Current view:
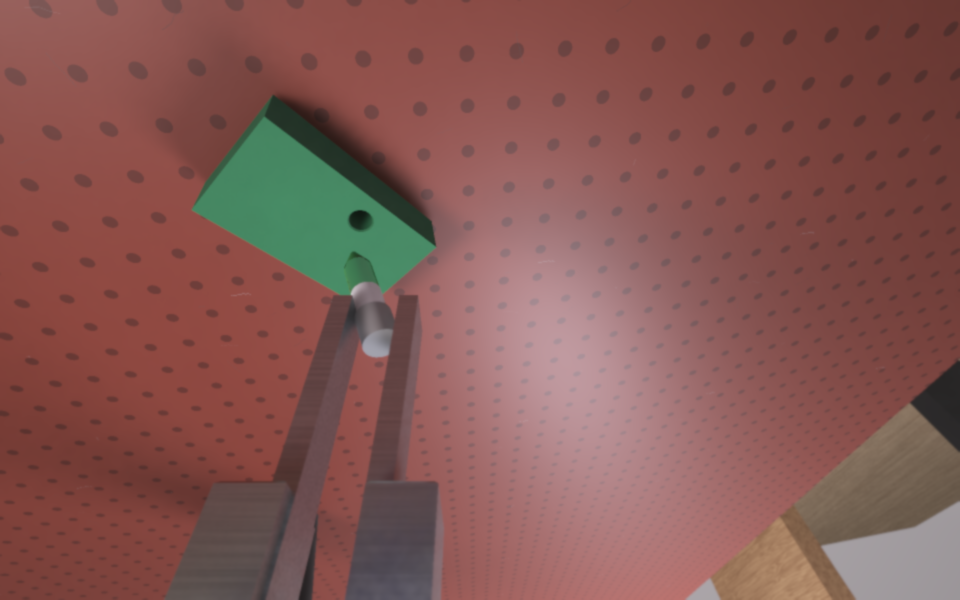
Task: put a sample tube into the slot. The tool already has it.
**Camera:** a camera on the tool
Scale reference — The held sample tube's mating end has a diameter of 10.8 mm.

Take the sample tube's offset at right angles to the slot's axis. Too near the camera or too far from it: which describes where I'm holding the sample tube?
Too near the camera.
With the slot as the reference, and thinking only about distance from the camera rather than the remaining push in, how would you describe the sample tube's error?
Closer to the camera than the target
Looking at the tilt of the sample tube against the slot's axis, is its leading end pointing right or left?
Left
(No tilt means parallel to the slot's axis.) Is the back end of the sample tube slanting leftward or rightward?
It slants rightward.
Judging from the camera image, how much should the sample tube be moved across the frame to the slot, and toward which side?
2.7 mm toward the right
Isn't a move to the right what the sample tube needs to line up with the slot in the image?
Yes
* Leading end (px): [353, 254]
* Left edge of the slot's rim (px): [348, 220]
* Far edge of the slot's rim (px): [360, 230]
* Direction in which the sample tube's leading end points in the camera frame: [-0.36, -0.65, 0.66]
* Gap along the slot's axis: 41.4 mm
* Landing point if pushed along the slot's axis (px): [355, 200]
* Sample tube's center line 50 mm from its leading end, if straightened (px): [350, 346]
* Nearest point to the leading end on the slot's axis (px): [359, 275]
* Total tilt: 11°
